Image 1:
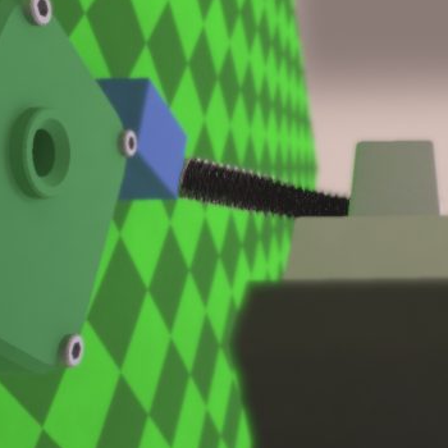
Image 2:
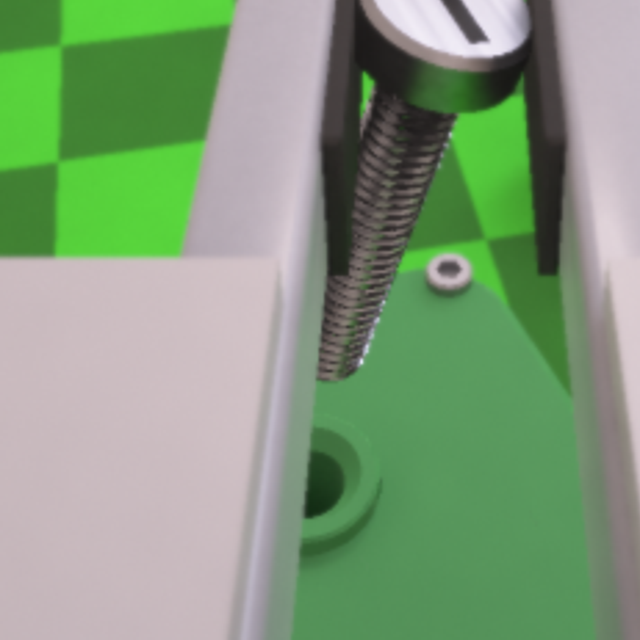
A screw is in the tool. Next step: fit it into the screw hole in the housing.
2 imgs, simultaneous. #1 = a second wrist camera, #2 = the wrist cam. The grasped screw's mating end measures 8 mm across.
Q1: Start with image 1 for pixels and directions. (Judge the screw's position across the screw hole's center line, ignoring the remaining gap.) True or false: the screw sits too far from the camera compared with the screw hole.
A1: False

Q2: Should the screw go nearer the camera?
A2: No

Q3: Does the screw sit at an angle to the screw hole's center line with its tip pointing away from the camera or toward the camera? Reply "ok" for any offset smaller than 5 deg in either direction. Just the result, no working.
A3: Toward
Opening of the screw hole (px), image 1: [52, 152]
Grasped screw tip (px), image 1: [184, 176]
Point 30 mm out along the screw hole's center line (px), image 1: [221, 150]
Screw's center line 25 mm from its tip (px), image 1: [324, 209]
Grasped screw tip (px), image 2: [324, 350]
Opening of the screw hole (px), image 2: [305, 473]
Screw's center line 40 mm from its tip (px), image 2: [435, 47]
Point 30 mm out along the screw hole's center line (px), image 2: [290, 280]
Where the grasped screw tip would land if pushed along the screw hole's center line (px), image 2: [333, 500]
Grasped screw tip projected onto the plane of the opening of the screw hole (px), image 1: [49, 178]

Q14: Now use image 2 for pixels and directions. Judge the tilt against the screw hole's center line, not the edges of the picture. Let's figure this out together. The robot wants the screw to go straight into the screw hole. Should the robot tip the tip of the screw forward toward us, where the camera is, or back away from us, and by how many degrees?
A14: Forward toward us, 4 degrees.
